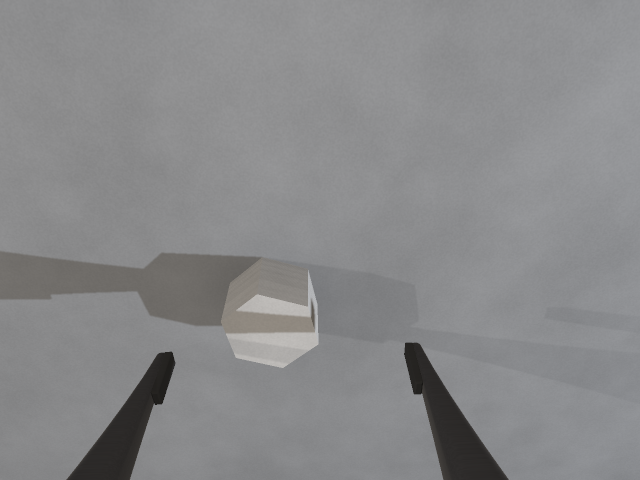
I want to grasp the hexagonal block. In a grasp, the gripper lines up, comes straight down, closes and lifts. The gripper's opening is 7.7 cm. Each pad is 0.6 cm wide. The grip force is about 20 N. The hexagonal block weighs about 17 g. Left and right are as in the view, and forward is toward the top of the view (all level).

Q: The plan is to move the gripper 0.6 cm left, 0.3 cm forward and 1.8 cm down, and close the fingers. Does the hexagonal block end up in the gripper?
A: Yes.

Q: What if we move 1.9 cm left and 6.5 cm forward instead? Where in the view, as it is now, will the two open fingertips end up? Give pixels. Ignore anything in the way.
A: (58, 176) and (354, 165)

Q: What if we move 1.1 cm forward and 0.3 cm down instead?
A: (171, 325) and (405, 316)

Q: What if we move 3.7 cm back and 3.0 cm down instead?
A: (205, 367) and (383, 360)

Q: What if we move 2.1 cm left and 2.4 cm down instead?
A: (133, 311) and (337, 303)

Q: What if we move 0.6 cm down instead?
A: (178, 345) and (401, 336)

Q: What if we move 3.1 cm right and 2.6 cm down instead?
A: (271, 305) and (471, 297)
